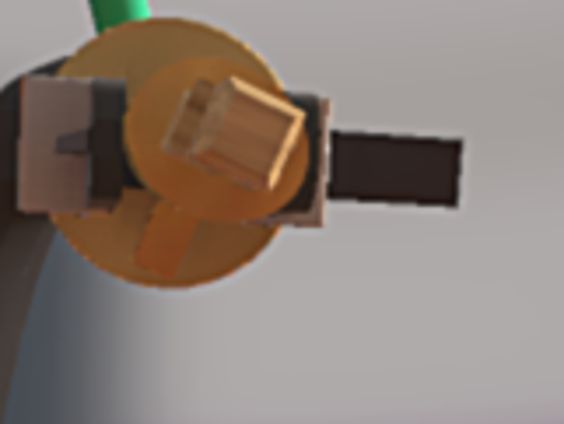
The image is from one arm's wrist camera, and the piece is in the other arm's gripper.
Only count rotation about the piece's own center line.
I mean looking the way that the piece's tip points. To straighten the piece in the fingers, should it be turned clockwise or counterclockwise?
Clockwise
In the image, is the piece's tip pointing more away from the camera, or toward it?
Toward
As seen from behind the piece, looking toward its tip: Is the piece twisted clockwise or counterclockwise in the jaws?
Counterclockwise
